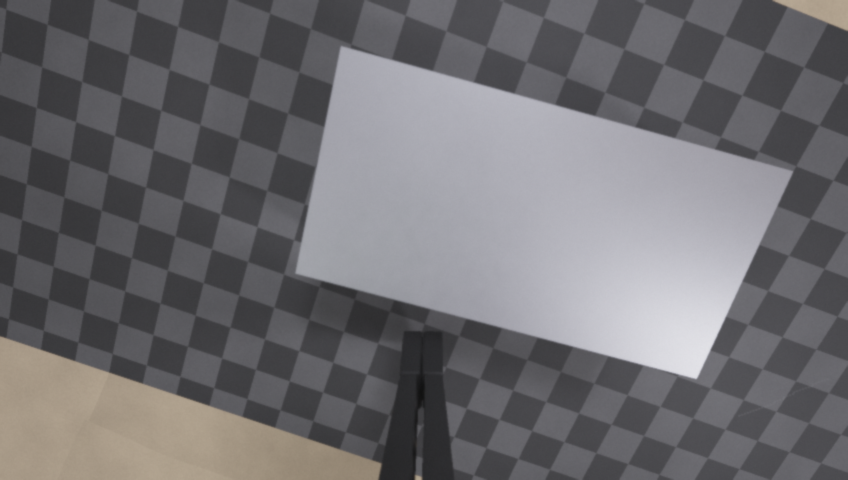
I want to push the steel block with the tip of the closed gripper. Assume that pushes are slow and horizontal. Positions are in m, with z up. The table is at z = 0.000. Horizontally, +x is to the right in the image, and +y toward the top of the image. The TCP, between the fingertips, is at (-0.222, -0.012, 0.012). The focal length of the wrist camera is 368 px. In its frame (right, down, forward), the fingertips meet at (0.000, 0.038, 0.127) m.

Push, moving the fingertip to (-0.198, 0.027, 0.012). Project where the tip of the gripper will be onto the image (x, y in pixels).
(499, 238)

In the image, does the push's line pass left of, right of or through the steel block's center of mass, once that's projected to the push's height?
Through it

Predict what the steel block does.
It slides along with almost no turn.

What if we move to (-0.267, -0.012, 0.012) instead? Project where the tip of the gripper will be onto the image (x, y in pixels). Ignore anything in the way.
(295, 346)
